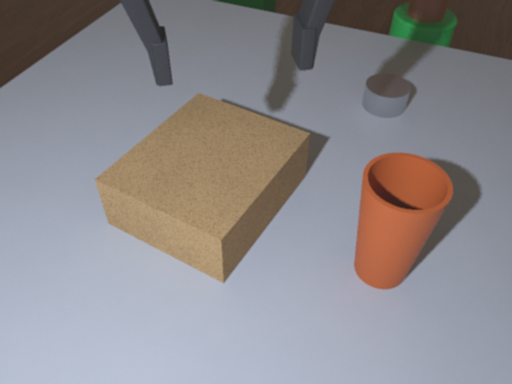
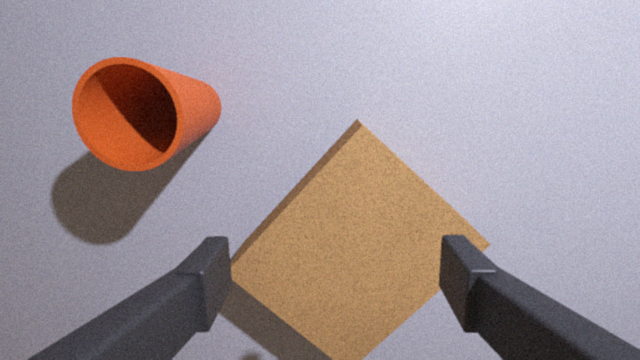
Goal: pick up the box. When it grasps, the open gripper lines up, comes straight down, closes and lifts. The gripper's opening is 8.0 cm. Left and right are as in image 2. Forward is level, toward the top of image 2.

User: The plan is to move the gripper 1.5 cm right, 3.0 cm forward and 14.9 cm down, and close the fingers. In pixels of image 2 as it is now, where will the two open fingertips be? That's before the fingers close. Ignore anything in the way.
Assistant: (300, 135) and (406, 133)

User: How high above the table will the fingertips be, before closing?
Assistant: 2.7 cm

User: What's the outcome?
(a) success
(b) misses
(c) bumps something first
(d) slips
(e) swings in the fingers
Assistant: d

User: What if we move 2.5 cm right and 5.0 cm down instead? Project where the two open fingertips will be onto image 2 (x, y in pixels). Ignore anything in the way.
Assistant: (304, 218) and (461, 216)

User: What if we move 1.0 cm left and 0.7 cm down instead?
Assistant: (210, 253) and (409, 252)

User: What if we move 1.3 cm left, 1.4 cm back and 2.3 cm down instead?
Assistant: (217, 265) and (392, 264)

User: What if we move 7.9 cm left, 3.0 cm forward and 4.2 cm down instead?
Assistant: (88, 162) and (251, 159)

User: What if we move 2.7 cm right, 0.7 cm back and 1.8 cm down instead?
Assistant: (305, 257) and (491, 256)

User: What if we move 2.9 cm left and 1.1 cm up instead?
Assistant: (143, 275) and (366, 274)

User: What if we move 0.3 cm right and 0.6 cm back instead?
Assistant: (239, 275) and (446, 274)

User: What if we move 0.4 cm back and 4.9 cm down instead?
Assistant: (256, 225) and (411, 224)
